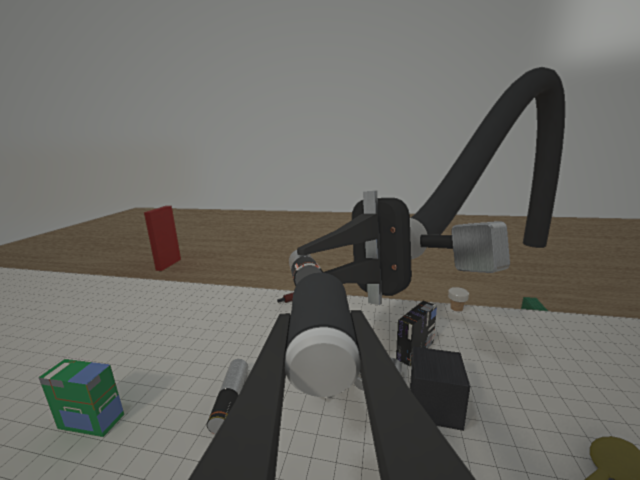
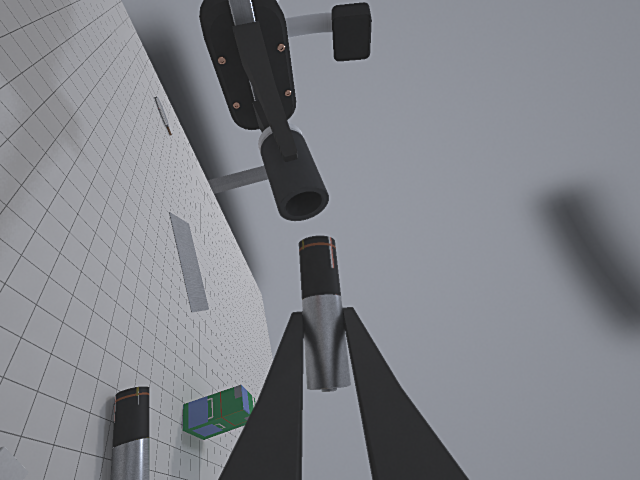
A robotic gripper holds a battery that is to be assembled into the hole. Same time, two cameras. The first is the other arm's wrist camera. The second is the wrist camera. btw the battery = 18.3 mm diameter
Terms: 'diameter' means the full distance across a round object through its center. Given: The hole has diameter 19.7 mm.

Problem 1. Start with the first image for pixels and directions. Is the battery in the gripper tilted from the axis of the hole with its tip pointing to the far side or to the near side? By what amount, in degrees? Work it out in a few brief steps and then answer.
Tip at (309, 279)
50 mm back along its center line: (302, 264)
If it were straight, that would be at (310, 248)
The difference has a component of 14.8 px to the far side
At about 1.25 px/mm, that's 14.8 / 1.25 = 11.8 mm
Its back end leans asin(11.8 / 50) = 14° that way, so its tip points to the near side
Answer: near side, 14°
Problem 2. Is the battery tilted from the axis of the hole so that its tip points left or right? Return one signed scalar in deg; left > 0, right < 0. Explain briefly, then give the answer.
Tip at (309, 279)
50 mm back along its center line: (302, 264)
If it were straight, that would be at (310, 248)
The difference has a component of 8.3 px left
At about 1.35 px/mm, that's 8.3 / 1.35 = 6.1 mm
Its back end leans asin(6.1 / 50) = 7° that way, so its tip points right
Answer: -7
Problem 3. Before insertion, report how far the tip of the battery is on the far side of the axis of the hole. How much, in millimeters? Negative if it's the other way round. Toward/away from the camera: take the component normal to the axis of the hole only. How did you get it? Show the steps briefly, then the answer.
The first image: tip at (309, 279), hole at (319, 296)
The second image: tip at (316, 242), hole at (304, 205)
Let g be the gap along the axis, d the offset away from the first image's camera, and s the offset to the right in the first image
s ≈ -5.6 mm
In the first image it looks 10.0 mm out along the axis: 0.5 g - 0.87 d - 0.03 s = 10.0
In the second image it looks 19.4 mm out along the axis: 0.81 g - 0.05 d - 0.59 s = 19.4
Solving: g = 19.9 mm, d = 0.1 mm
Answer: 0.1
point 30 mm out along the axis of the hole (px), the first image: (318, 271)
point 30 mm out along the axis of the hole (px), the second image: (322, 254)
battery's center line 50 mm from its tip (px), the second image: (325, 348)
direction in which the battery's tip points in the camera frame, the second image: [-0.08, -0.91, 0.41]
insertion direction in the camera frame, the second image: [-0.31, -0.80, 0.51]
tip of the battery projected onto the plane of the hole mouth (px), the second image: (305, 211)
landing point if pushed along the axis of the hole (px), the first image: (309, 296)
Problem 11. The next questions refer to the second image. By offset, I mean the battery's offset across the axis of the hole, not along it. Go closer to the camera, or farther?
Closer.
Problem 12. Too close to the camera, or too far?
Too far.
